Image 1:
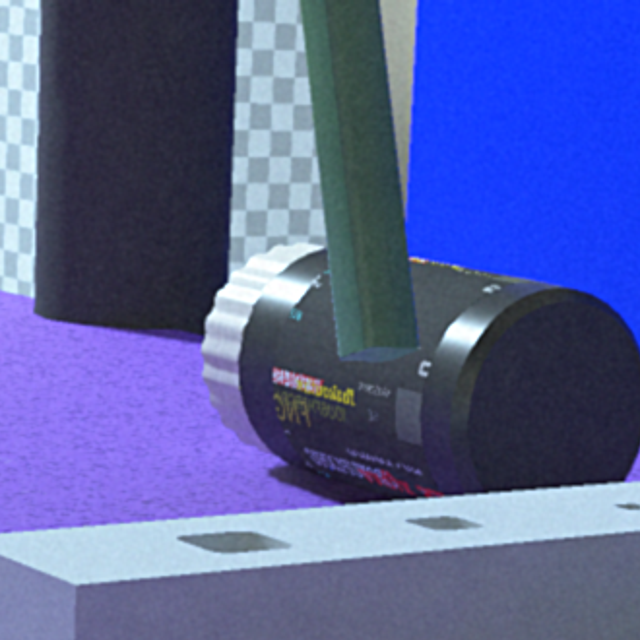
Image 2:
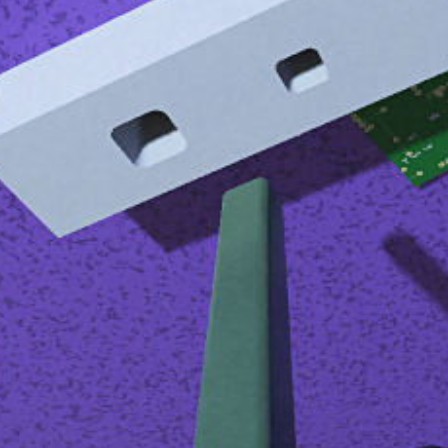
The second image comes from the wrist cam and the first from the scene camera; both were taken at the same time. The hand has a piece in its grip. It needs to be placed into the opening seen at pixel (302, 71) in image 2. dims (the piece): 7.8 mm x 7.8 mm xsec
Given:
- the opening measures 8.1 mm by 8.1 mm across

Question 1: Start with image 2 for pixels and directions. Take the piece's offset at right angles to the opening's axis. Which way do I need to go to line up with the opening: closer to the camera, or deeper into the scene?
Closer to the camera.
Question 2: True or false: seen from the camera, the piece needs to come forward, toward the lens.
True
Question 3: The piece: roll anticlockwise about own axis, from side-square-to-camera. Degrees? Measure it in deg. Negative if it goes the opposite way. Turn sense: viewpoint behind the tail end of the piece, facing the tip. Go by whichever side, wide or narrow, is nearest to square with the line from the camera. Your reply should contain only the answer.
27
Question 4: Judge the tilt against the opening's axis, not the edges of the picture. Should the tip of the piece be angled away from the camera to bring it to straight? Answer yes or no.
no
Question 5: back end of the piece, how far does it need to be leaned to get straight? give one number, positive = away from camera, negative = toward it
+20°
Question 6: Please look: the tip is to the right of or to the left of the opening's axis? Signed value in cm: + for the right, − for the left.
-1.2
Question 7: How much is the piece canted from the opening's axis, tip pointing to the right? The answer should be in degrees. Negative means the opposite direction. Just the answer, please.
3
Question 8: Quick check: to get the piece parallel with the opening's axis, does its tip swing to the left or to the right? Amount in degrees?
Left, 3°
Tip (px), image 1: [379, 354]
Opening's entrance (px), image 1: [444, 523]
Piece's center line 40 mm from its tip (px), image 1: [343, 31]
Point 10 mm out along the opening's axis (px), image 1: [448, 444]
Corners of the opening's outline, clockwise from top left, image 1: [399, 519], [451, 515], [489, 526], [437, 531]
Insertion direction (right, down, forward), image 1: [-0.06, 0.98, 0.18]
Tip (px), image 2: [253, 205]
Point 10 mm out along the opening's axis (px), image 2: [311, 106]
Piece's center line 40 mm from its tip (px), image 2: [247, 387]
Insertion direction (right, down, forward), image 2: [-0.09, -0.55, 0.83]
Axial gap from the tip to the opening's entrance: 2.2 cm
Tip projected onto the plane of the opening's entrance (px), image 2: [241, 114]
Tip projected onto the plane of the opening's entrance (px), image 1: [370, 536]
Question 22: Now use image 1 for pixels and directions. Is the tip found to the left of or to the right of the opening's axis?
Left
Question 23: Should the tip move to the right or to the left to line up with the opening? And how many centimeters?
Right, 0.9 cm
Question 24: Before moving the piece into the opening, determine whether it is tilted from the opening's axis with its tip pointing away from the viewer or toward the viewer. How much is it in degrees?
Toward, 18°
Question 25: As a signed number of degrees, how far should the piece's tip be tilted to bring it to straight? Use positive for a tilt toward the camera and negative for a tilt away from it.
-18°
